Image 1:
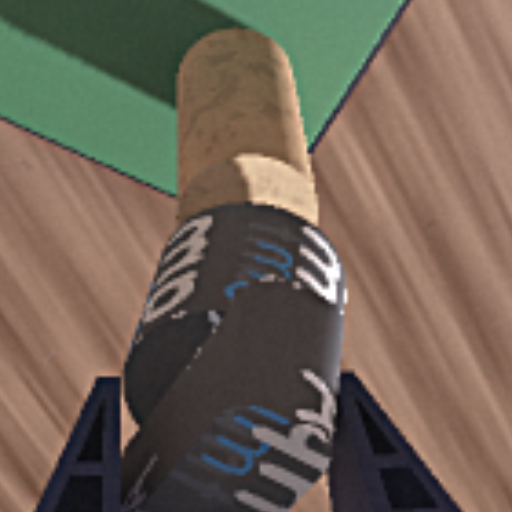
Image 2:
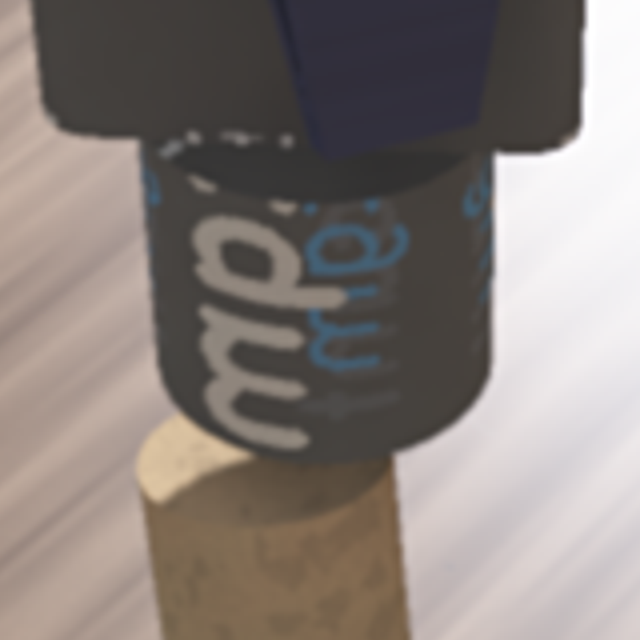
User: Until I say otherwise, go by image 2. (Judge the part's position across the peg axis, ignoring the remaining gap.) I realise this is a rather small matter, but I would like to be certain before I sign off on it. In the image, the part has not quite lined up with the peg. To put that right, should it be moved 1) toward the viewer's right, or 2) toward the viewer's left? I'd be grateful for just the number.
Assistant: 2
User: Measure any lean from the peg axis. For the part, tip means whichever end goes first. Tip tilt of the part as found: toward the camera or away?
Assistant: As found, the tip is tilted 9° away from the camera.
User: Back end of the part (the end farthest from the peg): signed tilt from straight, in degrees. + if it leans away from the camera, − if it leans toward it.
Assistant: -9°
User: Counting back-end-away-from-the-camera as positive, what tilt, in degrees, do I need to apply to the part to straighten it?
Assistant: 9 degrees
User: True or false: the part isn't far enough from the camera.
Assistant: False
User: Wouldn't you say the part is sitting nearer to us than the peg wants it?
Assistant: No
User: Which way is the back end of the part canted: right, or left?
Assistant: It's canted right.
